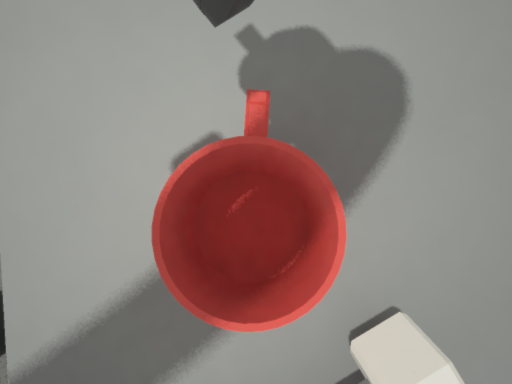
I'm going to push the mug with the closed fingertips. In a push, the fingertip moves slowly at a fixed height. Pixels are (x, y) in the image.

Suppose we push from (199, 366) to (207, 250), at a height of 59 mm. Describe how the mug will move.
It slides, and turns clockwise by about 30° (seen from above).
